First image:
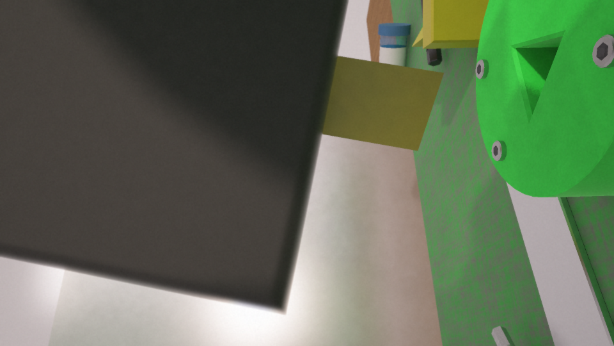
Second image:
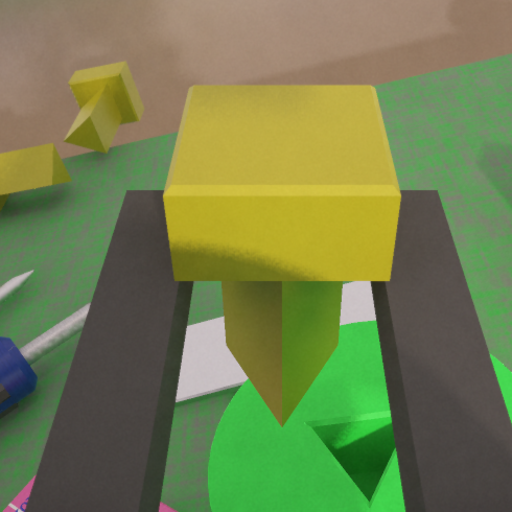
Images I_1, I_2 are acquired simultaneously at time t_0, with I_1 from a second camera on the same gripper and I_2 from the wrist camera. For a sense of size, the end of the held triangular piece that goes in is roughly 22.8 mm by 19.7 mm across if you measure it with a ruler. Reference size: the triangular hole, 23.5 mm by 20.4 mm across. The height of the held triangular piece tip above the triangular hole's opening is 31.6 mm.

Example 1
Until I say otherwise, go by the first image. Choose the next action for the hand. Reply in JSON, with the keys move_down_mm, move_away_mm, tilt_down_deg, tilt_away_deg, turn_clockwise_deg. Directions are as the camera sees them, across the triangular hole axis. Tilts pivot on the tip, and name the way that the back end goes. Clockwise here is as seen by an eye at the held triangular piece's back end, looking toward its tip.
{"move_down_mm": -8.4, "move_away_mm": 8.6, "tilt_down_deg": 11, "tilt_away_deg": -7, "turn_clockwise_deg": 0}
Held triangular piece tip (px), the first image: [428, 101]
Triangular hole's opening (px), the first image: [532, 67]
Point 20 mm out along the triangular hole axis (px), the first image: [461, 69]
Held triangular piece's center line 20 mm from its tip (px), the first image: [353, 89]
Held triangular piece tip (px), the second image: [282, 370]
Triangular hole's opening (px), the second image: [362, 443]
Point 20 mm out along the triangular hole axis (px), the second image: [348, 387]
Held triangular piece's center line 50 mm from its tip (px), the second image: [282, 151]
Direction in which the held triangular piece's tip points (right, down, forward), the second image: [0.00, 0.79, 0.62]
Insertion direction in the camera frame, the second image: [0.22, 0.77, 0.60]
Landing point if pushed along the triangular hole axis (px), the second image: [312, 460]
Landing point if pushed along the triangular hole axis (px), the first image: [547, 98]

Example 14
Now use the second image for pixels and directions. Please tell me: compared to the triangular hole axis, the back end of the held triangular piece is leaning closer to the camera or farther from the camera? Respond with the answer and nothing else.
Closer
